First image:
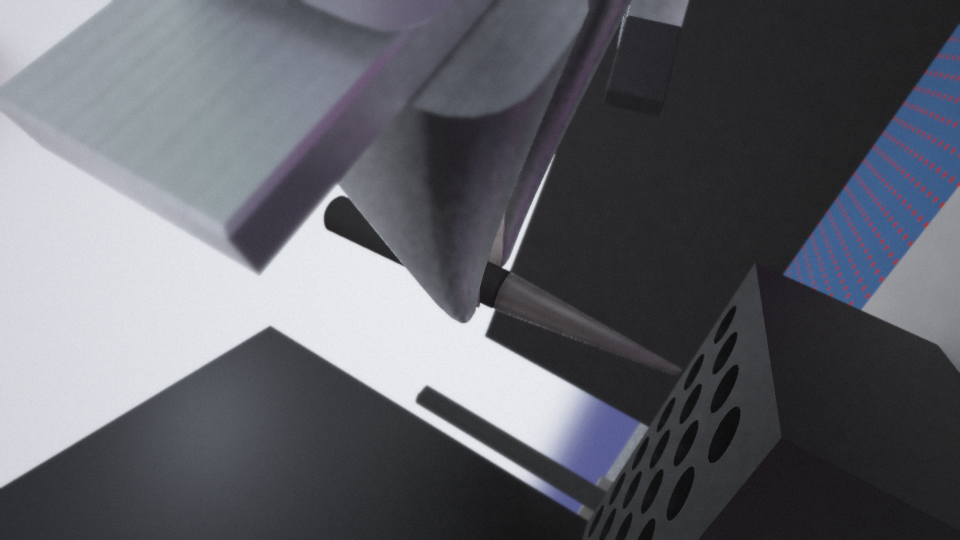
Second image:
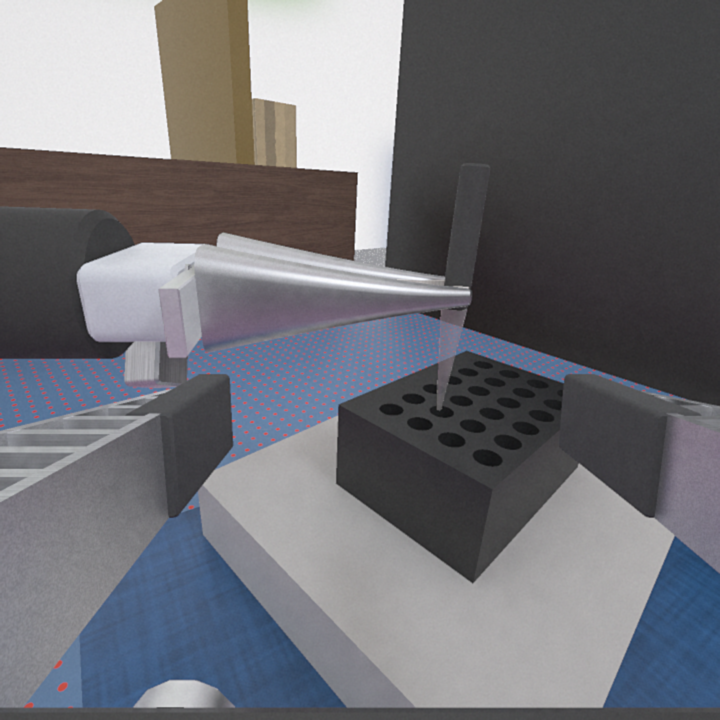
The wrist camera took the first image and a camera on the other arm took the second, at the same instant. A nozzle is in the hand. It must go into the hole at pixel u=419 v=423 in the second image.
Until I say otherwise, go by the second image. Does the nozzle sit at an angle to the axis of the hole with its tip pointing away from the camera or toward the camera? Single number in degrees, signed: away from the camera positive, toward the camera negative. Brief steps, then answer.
If it were straight, the nozzle would be seen about 62° from end-on
It's seen about 64° from end-on
Its back end leans 64 - 62 = 2° away from the camera, so its tip points toward the camera
Final answer: -2
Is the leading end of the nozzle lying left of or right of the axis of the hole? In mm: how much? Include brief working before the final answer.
Tip at (438, 409), hole at (419, 423)
Gap along the axis ≈ 8.8 mm
Pushed straight in, it lands at (436, 425)
Its miss has a component of 16.7 px right
Scale that way ≈ 2.11 px/mm
Offset = 16.7 / 2.11 = 7.9 mm
Final answer: 7.9 mm right
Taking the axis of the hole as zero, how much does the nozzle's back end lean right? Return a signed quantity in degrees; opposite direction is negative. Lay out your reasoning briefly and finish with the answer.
Tip at (438, 409)
50 mm back along its center line: (454, 305)
If it were straight, that would be at (452, 306)
The difference has a component of 1.7 px right
At about 2.38 px/mm, that's 1.7 / 2.38 = 0.7 mm
Its back end leans asin(0.7 / 50) = 1° that way, so its tip points left
Final answer: +1
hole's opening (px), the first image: (724, 388)
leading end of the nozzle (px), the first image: (679, 373)
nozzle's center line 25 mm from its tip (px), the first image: (585, 329)
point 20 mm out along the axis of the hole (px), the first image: (643, 346)
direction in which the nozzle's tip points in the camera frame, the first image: [0.88, 0.41, -0.25]
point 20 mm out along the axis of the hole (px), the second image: (424, 386)
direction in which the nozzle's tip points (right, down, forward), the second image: [-0.07, 0.94, 0.35]
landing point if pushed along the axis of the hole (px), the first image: (713, 390)
